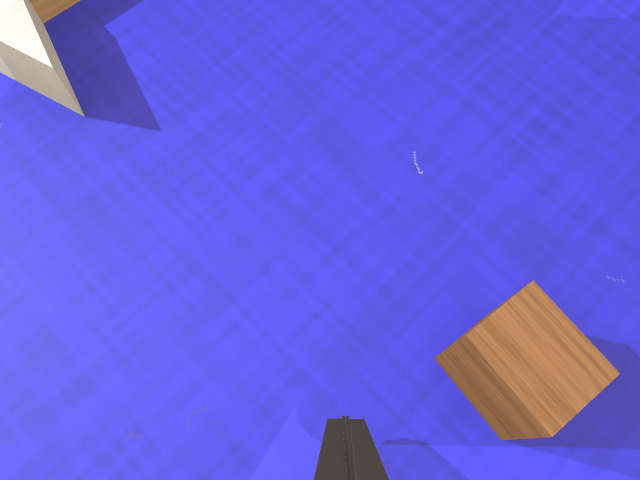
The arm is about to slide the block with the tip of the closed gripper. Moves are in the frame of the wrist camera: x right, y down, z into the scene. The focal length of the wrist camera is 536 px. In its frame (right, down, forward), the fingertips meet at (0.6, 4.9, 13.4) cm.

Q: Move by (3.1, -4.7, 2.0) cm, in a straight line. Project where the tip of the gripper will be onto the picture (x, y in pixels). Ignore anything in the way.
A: (448, 247)

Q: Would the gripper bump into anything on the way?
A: Yes

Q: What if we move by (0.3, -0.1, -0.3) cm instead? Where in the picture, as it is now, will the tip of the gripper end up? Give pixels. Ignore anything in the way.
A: (356, 436)

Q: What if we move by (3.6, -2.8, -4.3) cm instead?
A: (565, 364)

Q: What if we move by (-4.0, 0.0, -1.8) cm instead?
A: (162, 466)
